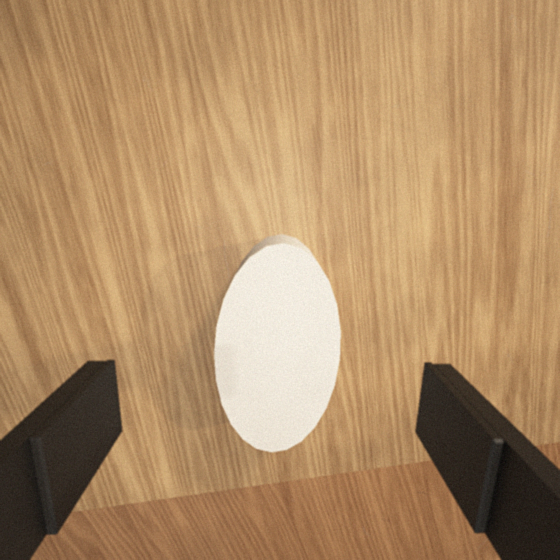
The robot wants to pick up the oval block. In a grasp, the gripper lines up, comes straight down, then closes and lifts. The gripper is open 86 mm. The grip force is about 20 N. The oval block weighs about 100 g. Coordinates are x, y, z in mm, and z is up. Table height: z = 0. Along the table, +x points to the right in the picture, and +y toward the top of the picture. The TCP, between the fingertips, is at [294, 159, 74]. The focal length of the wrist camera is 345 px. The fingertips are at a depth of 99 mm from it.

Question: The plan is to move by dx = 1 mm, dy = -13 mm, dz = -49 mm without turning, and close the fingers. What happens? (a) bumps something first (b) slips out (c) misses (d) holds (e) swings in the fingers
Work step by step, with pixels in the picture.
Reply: Open fingertips: [173, 357] and [372, 359]
Their height above the table: 26 mm
Way in: clear.
The fingers overlap it by 4 mm from their tips.
Width at the pads: 52 mm
Once gripped, the pads press on it head-on.
Weight: about 100 g
Center of mass: [276, 341], 3 mm horizontally from the middle of where it's gripped
The pads can hold that.
Answer: d
